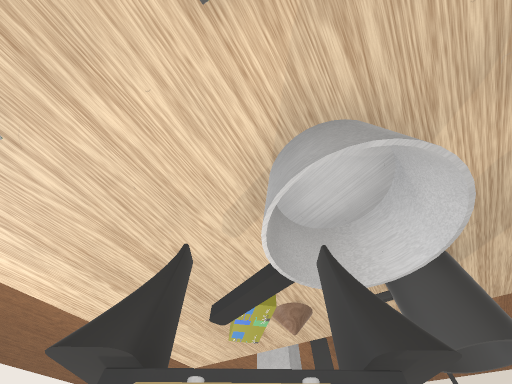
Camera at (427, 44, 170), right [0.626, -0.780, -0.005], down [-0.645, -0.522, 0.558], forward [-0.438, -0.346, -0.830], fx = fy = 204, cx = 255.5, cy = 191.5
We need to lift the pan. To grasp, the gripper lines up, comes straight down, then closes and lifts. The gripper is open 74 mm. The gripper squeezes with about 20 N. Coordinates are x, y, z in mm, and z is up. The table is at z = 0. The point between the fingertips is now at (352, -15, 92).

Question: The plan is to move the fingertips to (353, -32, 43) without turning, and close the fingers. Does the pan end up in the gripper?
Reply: Yes

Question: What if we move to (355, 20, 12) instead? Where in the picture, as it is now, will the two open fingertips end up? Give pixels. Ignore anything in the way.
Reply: (182, 156) and (270, 157)

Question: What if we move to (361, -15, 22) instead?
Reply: (218, 180) and (306, 181)

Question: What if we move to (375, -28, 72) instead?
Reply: (235, 217) and (352, 219)

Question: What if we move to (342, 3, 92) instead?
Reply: (155, 248) and (285, 250)
